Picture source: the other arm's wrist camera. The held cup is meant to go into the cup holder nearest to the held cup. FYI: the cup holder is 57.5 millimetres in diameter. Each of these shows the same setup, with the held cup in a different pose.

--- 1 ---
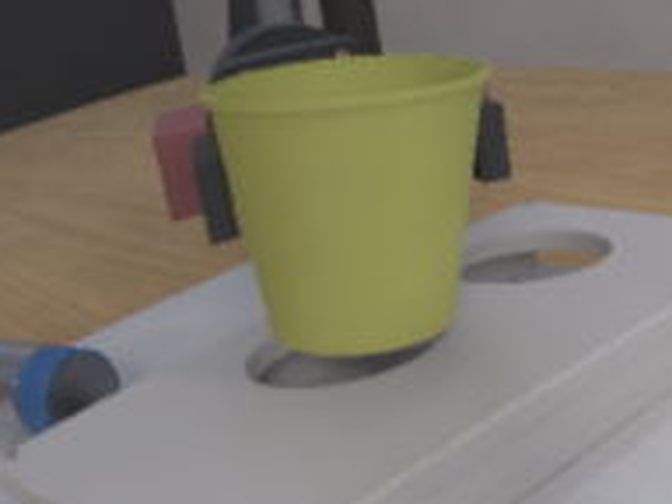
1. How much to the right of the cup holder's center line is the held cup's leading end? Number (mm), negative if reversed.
7
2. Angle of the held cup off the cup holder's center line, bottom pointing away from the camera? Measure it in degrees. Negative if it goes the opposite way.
2
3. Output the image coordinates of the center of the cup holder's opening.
(343,344)

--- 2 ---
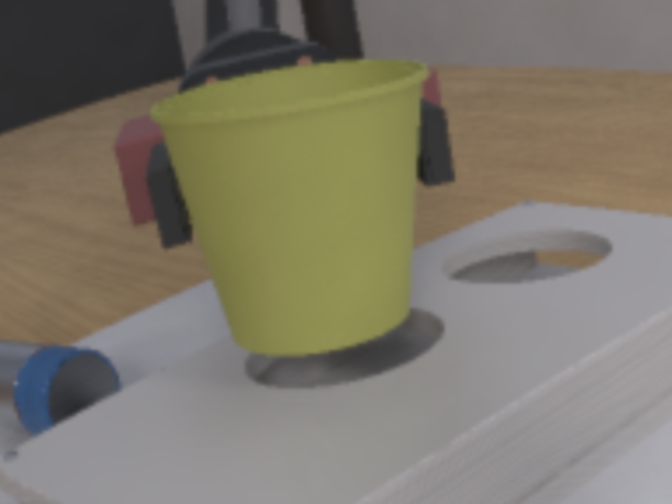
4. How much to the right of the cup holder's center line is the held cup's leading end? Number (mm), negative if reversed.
-5
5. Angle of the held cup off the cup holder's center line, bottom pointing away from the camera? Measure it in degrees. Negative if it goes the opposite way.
2
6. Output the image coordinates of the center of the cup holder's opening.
(343,344)

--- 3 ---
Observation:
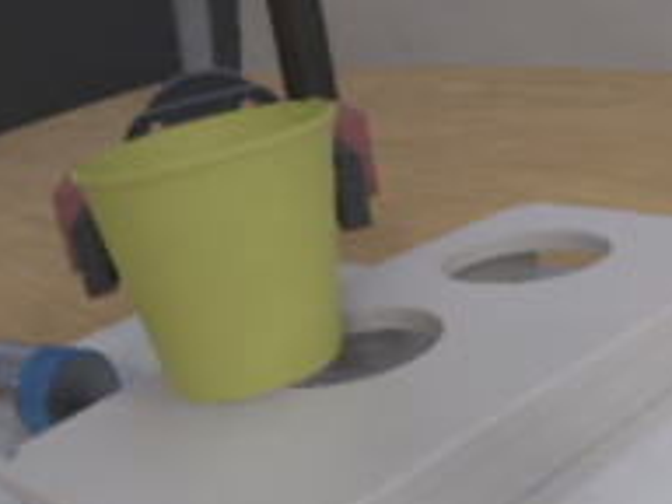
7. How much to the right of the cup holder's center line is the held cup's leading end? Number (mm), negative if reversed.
-25
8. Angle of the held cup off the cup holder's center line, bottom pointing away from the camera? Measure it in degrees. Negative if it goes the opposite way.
0
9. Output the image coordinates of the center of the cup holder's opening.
(343,344)

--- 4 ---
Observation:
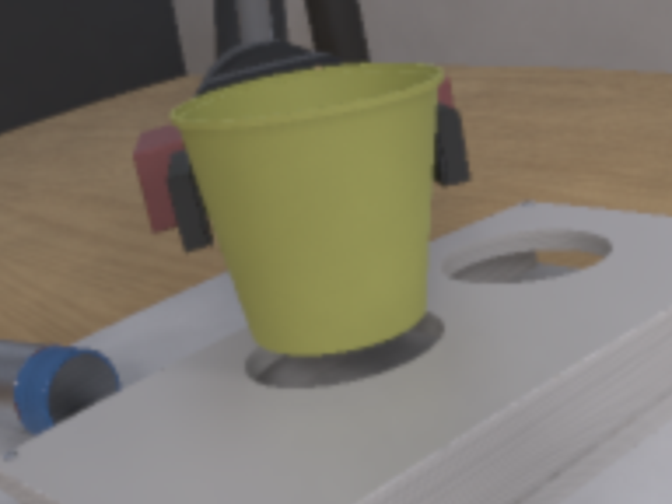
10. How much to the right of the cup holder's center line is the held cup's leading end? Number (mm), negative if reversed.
0
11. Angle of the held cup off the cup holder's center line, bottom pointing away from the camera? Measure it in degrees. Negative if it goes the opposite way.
2
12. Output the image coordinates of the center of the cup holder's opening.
(343,344)

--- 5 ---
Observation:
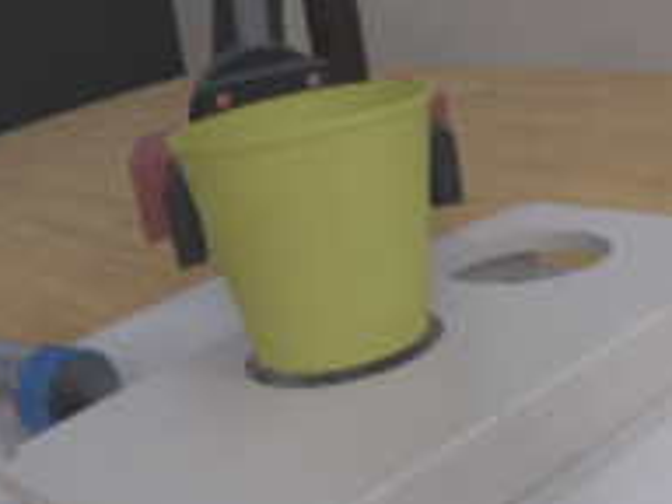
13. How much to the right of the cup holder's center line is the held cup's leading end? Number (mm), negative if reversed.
0
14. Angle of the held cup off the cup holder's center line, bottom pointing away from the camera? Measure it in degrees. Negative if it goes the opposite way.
0
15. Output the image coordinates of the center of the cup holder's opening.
(343,344)

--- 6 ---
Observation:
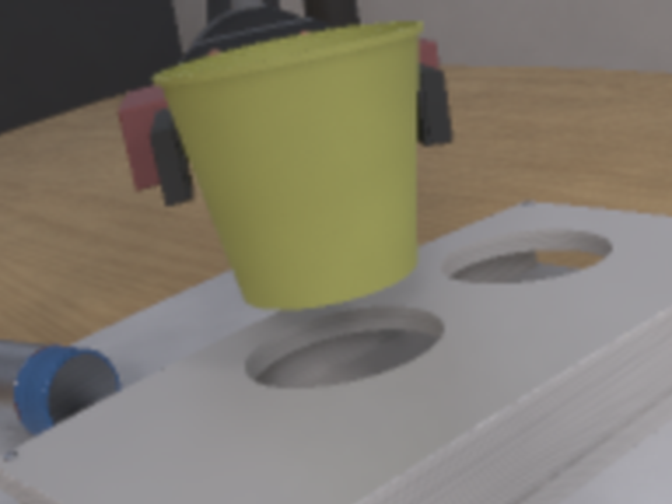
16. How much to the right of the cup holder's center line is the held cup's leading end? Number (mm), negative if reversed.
0
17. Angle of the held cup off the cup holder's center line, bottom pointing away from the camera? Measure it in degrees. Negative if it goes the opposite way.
0
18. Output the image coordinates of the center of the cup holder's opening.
(343,344)

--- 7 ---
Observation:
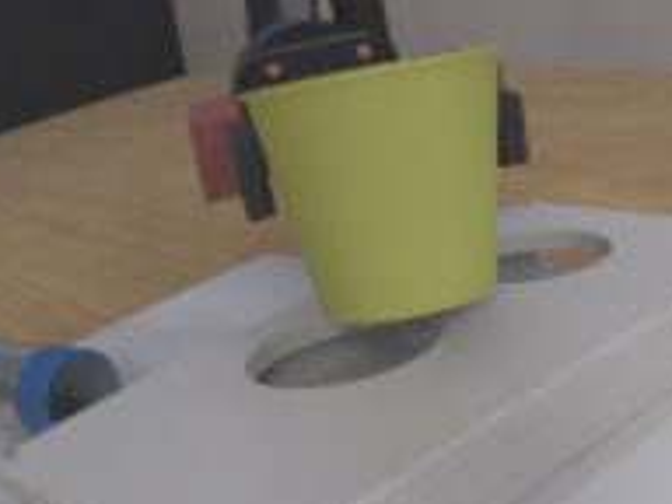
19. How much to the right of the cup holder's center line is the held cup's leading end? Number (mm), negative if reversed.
21
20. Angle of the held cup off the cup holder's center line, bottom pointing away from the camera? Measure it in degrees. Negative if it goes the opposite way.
-6
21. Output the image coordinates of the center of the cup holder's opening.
(343,344)

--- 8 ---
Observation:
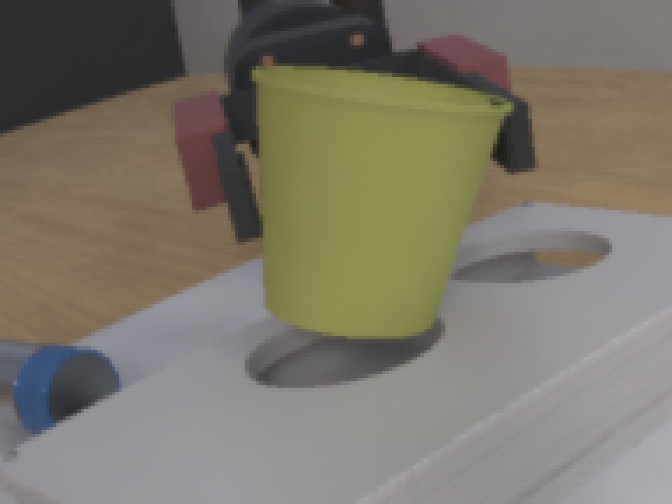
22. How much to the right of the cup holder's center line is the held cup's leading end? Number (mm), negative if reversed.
4
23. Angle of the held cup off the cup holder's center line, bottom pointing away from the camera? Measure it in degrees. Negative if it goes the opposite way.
-1
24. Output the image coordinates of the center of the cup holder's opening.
(343,344)
